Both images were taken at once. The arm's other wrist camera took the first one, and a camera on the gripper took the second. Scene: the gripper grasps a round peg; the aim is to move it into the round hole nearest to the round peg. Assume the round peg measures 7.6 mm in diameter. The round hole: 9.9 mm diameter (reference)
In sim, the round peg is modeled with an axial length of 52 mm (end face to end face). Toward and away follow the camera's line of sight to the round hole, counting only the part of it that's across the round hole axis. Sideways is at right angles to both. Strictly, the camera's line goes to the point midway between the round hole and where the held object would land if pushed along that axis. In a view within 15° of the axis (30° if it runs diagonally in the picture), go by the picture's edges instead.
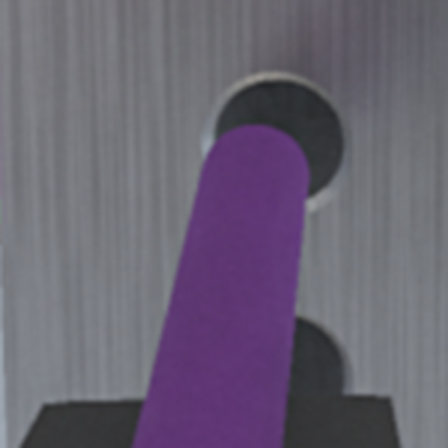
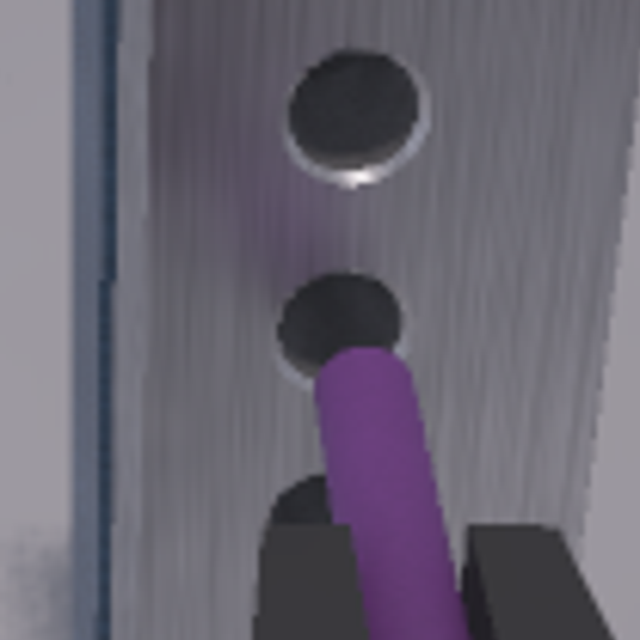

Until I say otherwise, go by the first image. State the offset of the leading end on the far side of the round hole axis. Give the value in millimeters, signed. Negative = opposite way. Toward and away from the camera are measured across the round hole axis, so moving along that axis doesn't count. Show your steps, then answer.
The first image: leading end at (254, 176), round hole at (277, 145)
The second image: leading end at (364, 390), round hole at (342, 332)
Let g be the gap along the axis, d the offset away from the first image's camera, and s the offset to the right in the first image
s ≈ -0.6 mm
In the first image it looks 2.5 mm out along the axis: 0.4 g + 0.92 d = 2.5
In the second image it looks 4.7 mm out along the axis: 0.52 g - 0.61 d - 0.6 s = 4.7
Solving: g = 7.6 mm, d = -0.6 mm
Answer: -0.6
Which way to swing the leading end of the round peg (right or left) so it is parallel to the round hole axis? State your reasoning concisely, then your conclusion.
Leading end at (254, 176)
30 mm back along its center line: (215, 404)
If it were straight, that would be at (156, 398)
The difference has a component of 56.7 px right
At about 18.59 px/mm, that's 56.7 / 18.59 = 3.1 mm
Its back end leans asin(3.1 / 30) = 6° that way, so its leading end points left
Answer: right
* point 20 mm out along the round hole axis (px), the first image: (225, 266)
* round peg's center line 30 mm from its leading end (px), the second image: (406, 621)
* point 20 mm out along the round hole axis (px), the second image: (395, 469)
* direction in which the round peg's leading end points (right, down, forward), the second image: [0.00, -0.48, 0.88]
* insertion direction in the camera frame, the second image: [-0.11, -0.48, 0.87]
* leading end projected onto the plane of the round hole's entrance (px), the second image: (345, 341)
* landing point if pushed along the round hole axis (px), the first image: (273, 135)
